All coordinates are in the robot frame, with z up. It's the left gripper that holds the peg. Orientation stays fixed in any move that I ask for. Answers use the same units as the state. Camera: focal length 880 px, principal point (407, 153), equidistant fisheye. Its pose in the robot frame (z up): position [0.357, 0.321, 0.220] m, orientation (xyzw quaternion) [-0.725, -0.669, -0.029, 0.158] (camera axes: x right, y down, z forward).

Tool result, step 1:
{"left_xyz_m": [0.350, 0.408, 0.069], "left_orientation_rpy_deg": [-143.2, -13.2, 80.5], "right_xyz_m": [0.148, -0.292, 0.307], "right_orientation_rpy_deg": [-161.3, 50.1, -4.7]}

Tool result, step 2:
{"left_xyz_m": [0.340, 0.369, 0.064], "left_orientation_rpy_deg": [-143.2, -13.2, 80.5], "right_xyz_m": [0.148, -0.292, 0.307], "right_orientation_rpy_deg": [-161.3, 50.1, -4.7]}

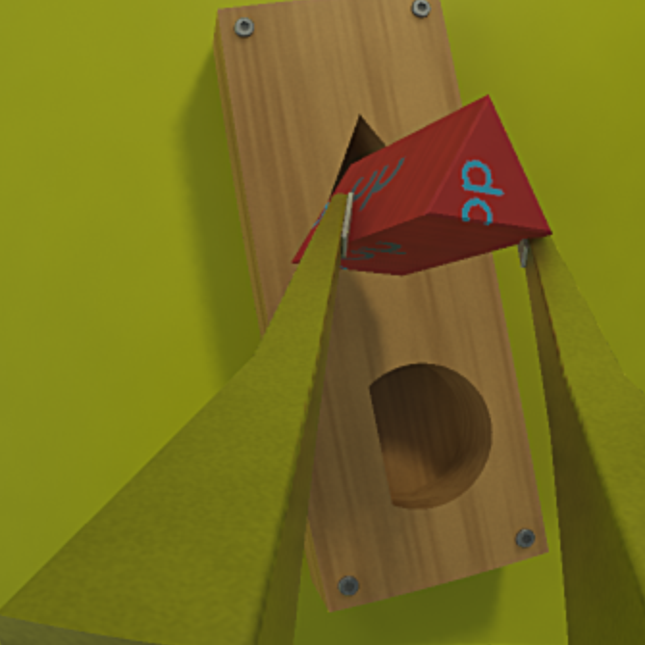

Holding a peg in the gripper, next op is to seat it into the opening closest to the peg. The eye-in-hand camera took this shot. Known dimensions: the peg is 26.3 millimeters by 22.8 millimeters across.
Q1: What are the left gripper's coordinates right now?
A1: [0.340, 0.369, 0.064]
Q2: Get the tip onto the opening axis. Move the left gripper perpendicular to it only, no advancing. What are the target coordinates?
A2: [0.327, 0.378, 0.064]
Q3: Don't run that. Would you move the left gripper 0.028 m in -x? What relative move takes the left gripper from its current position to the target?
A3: [-0.028, 0.000, 0.000]
